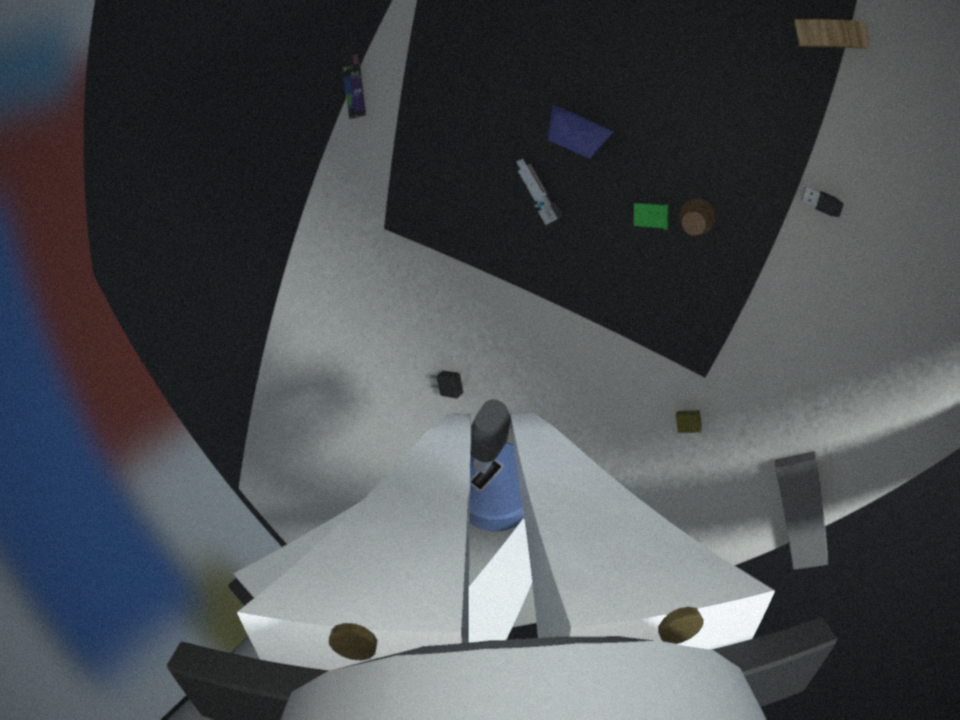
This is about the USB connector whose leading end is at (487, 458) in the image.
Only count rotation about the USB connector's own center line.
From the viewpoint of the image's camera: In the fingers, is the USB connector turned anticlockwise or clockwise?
Clockwise
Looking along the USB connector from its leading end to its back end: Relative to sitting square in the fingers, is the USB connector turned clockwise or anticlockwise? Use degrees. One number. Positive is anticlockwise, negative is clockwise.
31
